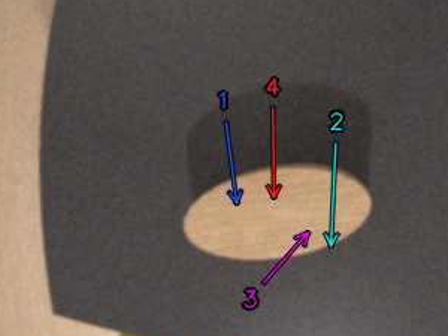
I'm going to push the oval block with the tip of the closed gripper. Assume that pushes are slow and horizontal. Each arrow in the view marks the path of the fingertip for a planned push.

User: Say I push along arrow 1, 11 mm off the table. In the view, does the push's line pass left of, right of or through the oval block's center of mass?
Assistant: Left of it

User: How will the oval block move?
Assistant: It slides, and turns counterclockwise by about 20° (seen from above).
